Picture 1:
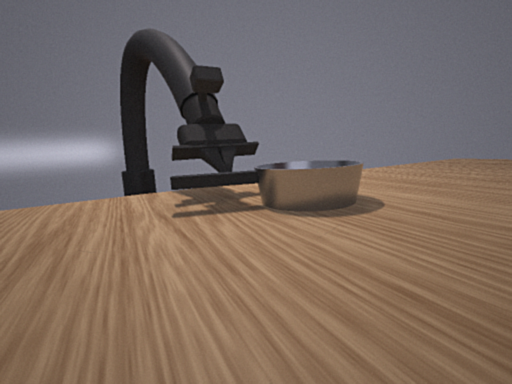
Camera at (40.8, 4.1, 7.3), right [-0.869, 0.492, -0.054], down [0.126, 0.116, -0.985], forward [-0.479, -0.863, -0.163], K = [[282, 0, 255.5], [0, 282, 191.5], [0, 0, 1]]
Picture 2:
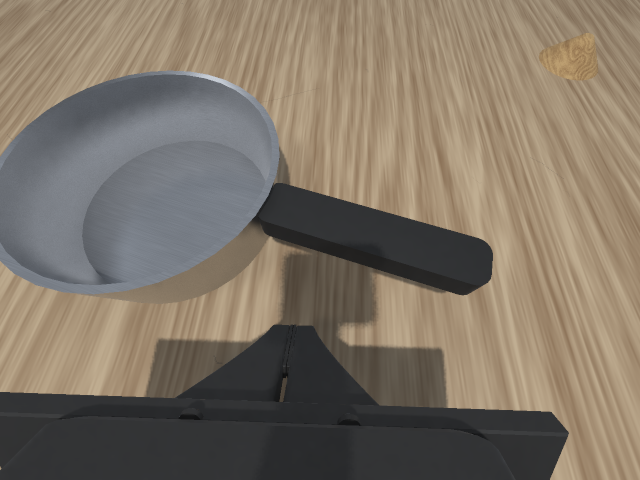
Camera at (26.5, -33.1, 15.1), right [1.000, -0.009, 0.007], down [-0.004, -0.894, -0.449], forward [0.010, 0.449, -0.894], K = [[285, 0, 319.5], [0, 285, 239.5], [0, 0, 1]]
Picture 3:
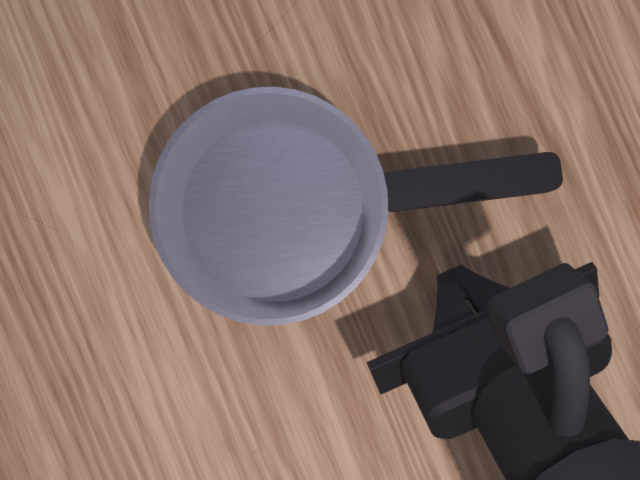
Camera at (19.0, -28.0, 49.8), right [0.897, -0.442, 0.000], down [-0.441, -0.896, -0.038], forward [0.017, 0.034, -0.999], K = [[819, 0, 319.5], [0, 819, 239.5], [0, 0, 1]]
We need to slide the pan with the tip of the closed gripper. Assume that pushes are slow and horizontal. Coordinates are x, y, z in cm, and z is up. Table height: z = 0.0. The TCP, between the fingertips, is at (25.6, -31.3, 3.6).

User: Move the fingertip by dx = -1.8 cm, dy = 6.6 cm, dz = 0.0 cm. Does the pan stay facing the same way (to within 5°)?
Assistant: No

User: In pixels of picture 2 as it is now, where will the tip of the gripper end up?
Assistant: (261, 190)

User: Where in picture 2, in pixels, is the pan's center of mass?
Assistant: (180, 198)

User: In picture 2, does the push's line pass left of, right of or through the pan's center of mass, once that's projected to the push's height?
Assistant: Right of it
